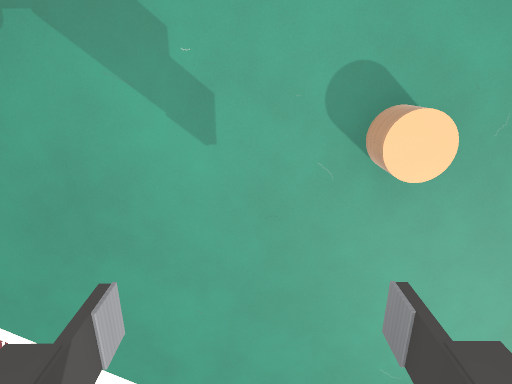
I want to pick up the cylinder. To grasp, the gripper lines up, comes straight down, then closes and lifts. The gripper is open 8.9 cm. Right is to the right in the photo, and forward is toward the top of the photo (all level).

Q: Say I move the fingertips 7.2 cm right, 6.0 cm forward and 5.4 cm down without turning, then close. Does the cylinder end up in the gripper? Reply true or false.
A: true
